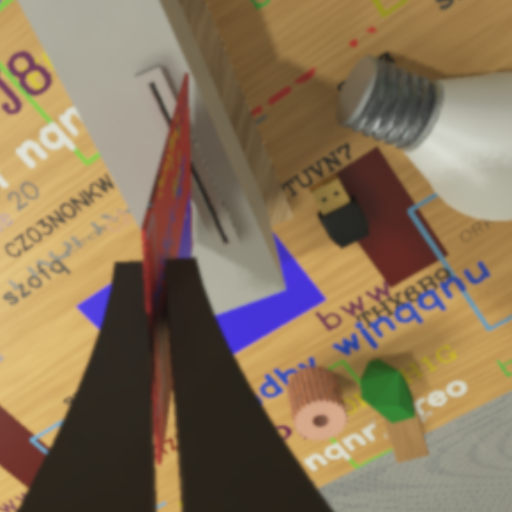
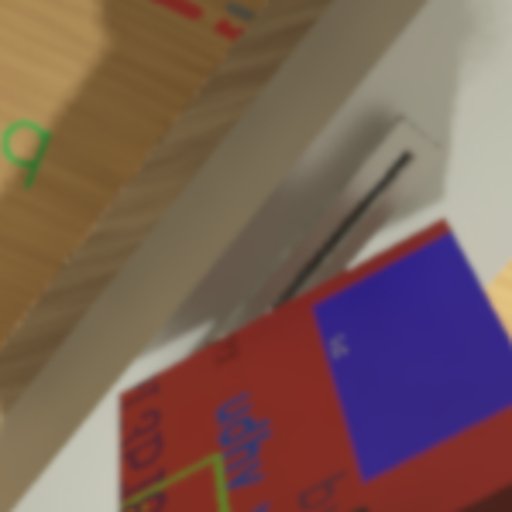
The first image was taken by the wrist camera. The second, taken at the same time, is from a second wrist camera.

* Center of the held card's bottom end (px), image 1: [189, 164]
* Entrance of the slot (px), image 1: [191, 167]
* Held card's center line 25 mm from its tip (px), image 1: [181, 204]
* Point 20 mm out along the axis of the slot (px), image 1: [192, 198]
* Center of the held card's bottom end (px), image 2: [280, 308]
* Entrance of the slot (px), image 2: [286, 299]
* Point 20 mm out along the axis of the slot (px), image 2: [293, 354]
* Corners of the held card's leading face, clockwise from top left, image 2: [125, 389], [435, 220], [438, 225], [129, 393]
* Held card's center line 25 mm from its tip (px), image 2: [300, 391]
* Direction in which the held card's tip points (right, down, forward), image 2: [-0.18, -0.54, 0.82]
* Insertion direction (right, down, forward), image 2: [-0.13, -0.48, 0.87]
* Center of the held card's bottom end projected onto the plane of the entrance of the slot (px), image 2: [280, 306]
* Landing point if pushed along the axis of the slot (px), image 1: [189, 163]

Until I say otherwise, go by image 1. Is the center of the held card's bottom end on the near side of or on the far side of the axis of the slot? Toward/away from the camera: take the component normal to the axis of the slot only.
Near side

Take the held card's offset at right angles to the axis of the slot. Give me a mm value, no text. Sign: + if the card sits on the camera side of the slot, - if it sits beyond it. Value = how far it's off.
1

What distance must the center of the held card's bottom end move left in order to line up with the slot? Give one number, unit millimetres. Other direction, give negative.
-1

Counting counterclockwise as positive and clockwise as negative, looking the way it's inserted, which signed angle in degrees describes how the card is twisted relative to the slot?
-22°

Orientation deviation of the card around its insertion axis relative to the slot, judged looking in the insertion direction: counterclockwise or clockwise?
clockwise

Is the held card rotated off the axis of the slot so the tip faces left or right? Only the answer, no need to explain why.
Right

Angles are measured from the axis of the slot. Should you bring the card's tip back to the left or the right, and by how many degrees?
The left, 5°

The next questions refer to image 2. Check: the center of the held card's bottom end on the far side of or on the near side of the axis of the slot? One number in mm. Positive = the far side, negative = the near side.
1

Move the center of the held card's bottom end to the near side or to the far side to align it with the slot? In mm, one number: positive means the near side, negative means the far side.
1
